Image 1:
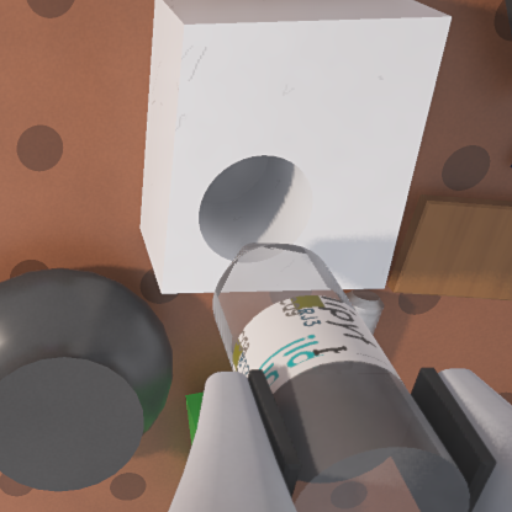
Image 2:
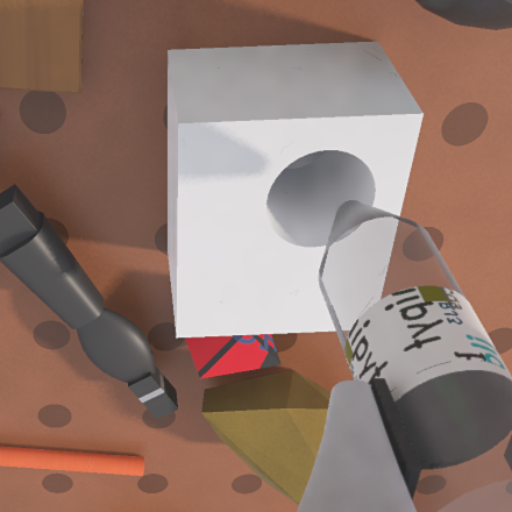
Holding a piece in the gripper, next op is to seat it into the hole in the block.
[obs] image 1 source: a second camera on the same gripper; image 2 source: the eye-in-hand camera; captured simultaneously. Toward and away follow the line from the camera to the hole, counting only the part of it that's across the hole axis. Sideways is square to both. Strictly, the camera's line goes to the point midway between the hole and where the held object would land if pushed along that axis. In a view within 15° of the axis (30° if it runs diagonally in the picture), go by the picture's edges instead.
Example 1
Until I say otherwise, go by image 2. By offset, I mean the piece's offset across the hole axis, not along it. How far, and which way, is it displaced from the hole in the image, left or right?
4.5 mm right

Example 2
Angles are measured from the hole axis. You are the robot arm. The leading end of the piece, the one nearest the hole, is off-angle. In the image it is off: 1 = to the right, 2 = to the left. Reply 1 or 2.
2

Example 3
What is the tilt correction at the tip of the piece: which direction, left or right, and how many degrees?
Right, 1.7°

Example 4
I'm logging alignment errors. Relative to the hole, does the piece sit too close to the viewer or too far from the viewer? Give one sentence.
It sits too close to the viewer.

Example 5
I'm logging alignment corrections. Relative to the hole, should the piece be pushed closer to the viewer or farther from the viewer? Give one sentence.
It should be pushed farther from the viewer.

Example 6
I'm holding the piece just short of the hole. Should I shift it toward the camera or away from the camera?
I should shift it away from the camera.
